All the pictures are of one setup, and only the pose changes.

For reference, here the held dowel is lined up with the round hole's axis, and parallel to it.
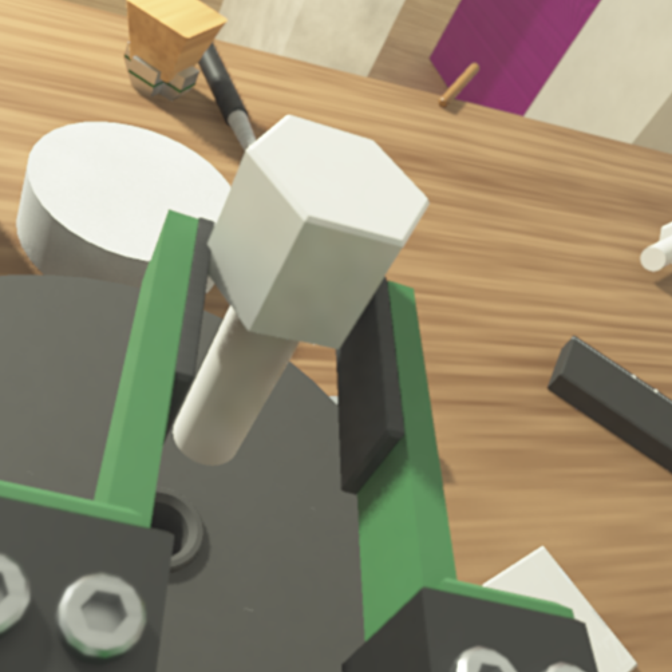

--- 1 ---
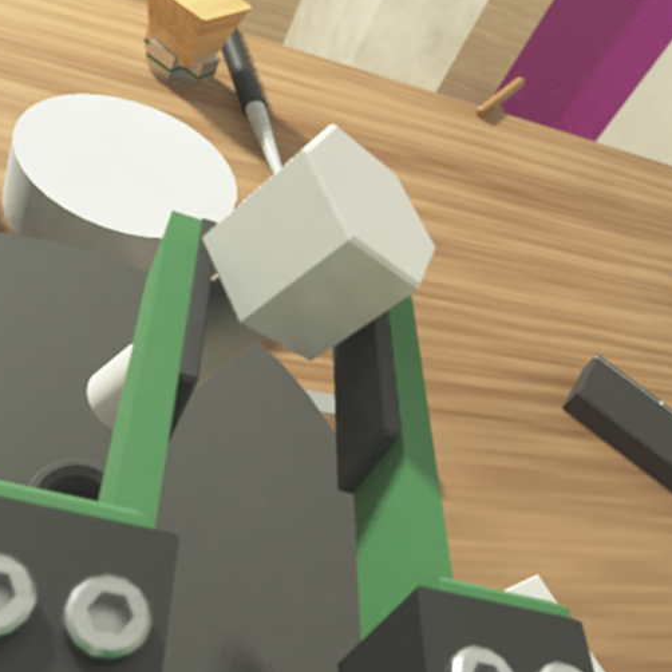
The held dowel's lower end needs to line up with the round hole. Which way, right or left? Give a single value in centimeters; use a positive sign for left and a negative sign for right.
0.0
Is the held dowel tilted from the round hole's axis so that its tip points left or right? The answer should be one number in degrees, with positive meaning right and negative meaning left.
-22
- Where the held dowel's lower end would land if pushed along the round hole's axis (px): [90, 473]
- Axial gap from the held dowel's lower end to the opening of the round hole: 1.9 cm
